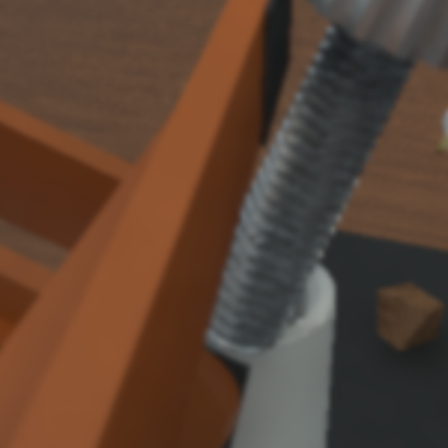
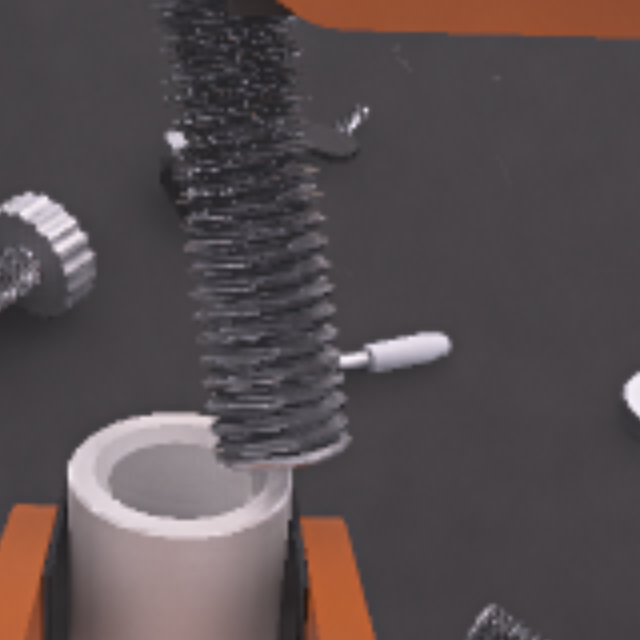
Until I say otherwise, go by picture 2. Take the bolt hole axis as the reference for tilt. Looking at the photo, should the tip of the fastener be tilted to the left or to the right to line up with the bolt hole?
To the left.
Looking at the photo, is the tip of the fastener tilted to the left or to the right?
To the right.
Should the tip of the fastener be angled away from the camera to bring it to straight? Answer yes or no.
yes
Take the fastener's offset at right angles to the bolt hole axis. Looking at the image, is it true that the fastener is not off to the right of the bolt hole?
No
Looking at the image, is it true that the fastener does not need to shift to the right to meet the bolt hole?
Yes
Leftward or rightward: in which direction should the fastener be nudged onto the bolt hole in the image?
Leftward
